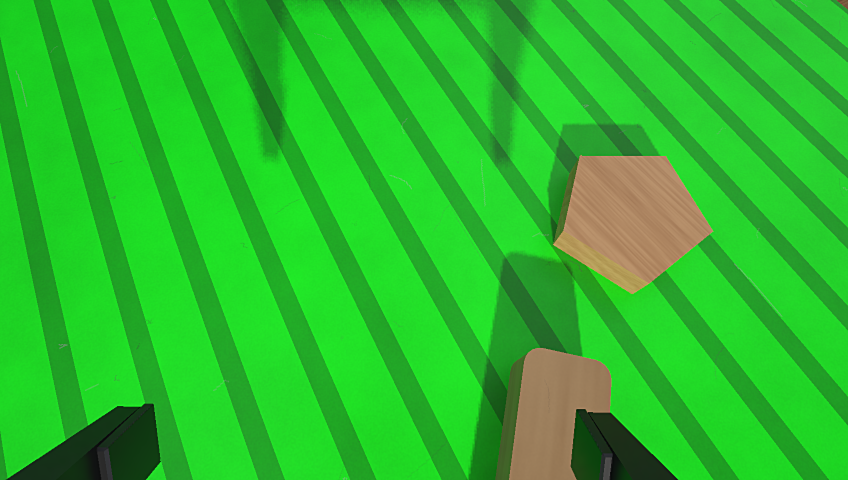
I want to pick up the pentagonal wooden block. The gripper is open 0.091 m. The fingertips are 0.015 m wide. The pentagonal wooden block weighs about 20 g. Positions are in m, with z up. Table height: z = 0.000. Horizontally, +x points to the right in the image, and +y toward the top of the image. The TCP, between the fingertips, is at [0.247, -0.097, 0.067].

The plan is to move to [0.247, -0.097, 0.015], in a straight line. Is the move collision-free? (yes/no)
no

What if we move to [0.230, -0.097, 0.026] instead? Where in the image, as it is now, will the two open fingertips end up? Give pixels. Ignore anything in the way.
[173, 431] and [473, 435]

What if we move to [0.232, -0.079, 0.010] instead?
[212, 375] and [470, 378]

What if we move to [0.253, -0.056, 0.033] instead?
[260, 295] and [539, 299]

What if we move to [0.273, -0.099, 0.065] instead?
[275, 444] and [685, 449]
